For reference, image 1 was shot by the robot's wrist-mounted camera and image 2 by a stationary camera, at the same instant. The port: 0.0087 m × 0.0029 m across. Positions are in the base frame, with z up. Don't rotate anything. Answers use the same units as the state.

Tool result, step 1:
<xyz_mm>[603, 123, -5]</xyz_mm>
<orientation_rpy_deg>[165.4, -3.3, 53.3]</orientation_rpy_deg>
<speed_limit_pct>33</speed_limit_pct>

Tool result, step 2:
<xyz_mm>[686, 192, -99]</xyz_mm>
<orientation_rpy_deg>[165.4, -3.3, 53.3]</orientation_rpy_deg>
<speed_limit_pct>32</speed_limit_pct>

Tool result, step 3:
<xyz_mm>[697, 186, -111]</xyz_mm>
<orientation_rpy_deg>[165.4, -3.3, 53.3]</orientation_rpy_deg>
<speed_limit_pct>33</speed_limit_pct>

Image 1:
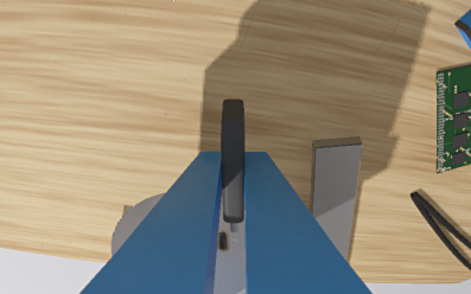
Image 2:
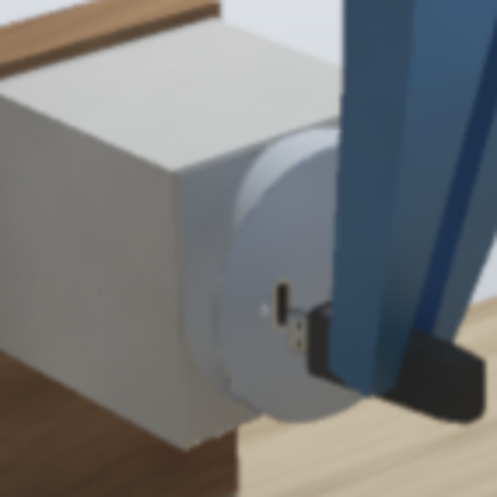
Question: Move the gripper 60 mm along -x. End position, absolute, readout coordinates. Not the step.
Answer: [637, 186, -111]
